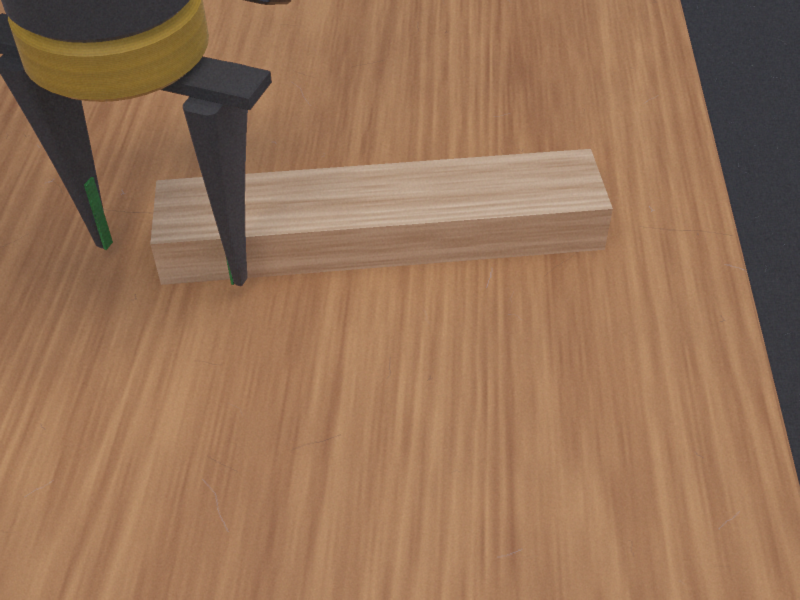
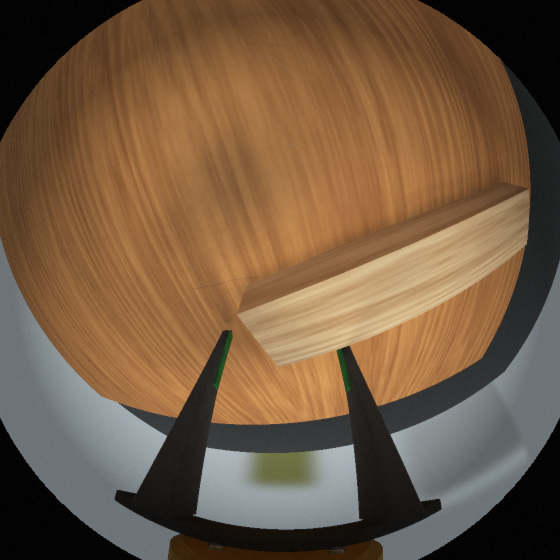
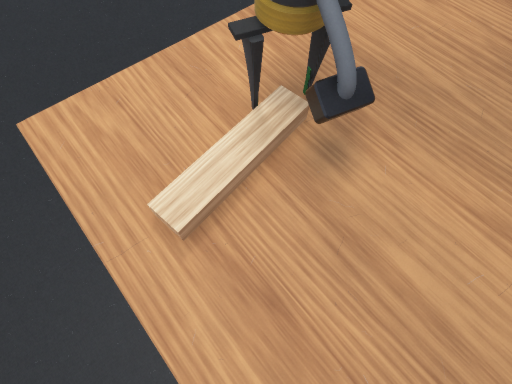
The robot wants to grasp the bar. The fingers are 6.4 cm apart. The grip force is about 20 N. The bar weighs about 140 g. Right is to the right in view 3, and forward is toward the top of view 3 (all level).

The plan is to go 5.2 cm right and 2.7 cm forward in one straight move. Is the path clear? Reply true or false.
false
